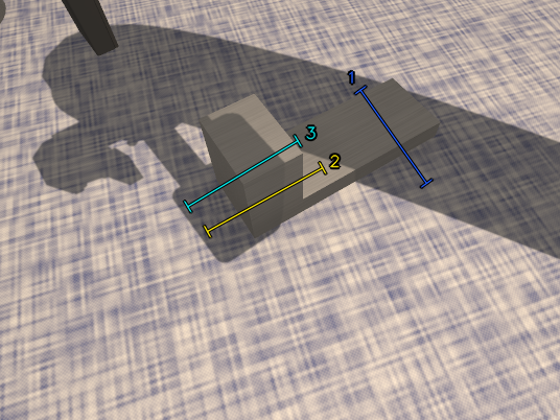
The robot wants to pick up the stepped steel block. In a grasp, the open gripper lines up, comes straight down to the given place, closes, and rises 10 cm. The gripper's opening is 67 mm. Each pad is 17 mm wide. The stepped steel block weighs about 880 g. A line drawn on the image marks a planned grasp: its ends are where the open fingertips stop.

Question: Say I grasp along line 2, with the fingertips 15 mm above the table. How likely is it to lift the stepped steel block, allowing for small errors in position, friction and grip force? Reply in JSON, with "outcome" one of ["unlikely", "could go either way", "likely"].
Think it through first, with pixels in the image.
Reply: Open fingertips: [207, 231] and [322, 167]
Way in: clear.
The fingers overlap it by 36 mm from their tips.
Width at the pads: 29 mm
Once gripped, the pads press on it head-on.
Weight: about 880 g
Center of mass: [300, 155], 30 mm horizontally from the middle of where it's gripped
The pads can hold that.
Answer: {"outcome": "likely"}
